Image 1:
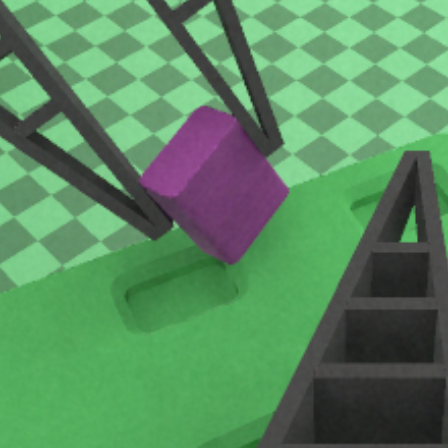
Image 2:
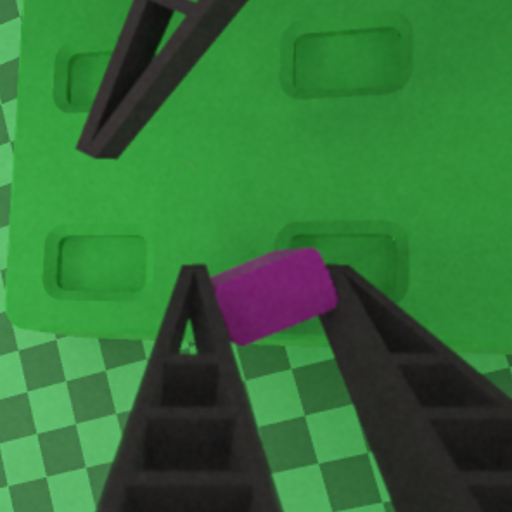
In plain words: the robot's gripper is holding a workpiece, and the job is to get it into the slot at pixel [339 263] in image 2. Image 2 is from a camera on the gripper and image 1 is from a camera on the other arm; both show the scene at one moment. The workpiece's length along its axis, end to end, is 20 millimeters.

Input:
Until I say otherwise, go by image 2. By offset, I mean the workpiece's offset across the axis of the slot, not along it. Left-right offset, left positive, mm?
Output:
14.8 mm
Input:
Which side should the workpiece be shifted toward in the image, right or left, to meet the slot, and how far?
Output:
Right, 14.8 mm
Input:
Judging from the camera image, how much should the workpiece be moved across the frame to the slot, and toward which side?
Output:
14.8 mm toward the right
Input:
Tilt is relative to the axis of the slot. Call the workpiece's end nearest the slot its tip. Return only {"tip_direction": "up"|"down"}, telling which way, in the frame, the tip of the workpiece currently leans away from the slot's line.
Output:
{"tip_direction": "up"}
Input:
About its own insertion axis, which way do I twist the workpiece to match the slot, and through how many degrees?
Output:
Clockwise, through 24 degrees.
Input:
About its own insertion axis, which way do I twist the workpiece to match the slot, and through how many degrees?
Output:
Clockwise, through 24 degrees.
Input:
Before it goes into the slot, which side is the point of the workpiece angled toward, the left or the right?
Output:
It's angled toward the left.
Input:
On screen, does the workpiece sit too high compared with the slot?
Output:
No
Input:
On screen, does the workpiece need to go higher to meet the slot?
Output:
Yes
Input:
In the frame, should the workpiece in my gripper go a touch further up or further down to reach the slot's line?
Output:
up
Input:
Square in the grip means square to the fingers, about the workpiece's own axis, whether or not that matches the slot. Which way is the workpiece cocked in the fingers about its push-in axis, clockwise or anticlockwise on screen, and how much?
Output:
anticlockwise, 23°
